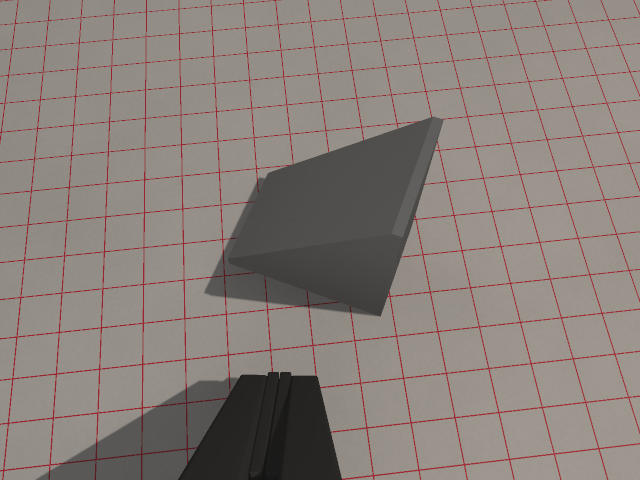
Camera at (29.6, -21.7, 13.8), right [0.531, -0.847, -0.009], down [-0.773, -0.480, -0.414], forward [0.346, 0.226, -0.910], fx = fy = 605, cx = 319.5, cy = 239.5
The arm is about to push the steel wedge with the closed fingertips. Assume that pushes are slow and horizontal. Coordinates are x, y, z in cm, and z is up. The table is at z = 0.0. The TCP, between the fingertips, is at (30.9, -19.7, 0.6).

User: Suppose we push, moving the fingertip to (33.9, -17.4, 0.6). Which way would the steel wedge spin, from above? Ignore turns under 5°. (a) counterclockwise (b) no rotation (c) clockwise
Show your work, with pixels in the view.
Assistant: The push goes from (280, 403) to (269, 242).
In the view, it goes mostly up.
The center of mass is at (345, 223). Projected to the push's height, it's at (344, 241).
The push's line passes left of the center of mass.
Pushing up, left of the center of mass, turns it clockwise.
Answer: c
